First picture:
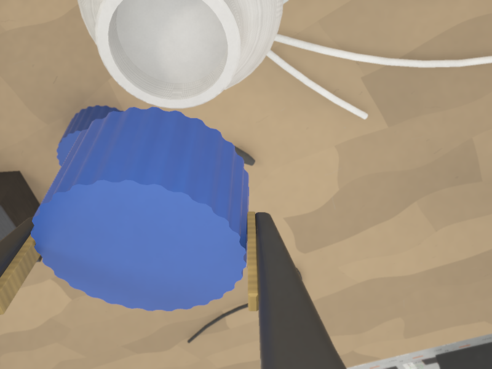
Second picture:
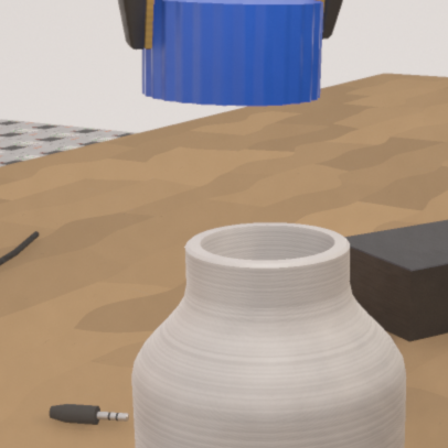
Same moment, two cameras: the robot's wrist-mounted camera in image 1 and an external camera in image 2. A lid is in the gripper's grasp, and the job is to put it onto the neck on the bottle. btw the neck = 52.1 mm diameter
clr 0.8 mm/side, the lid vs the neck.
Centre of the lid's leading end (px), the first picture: x=161, y=182
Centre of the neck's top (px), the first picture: x=168, y=48
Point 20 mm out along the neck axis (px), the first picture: x=160, y=75
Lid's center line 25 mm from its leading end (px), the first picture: x=145, y=243
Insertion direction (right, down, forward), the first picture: [0.00, -0.69, 0.73]
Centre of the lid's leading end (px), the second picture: x=231, y=94
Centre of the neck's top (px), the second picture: x=267, y=241
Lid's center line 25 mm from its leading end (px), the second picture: x=232, y=15
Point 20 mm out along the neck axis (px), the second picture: x=266, y=179
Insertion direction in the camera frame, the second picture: [0.01, 0.95, 0.30]
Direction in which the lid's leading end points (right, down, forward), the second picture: [-0.03, 0.96, 0.29]
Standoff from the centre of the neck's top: 43 mm
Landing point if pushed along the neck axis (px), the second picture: x=234, y=224
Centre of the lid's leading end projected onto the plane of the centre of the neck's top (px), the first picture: x=176, y=108
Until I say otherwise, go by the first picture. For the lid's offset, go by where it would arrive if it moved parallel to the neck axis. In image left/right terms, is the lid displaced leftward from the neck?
No
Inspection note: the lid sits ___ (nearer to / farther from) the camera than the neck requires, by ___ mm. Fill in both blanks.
Farther from, 24 mm
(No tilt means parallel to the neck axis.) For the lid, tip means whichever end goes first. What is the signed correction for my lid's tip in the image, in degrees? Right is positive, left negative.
-2°
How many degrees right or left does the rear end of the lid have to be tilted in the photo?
2° right.
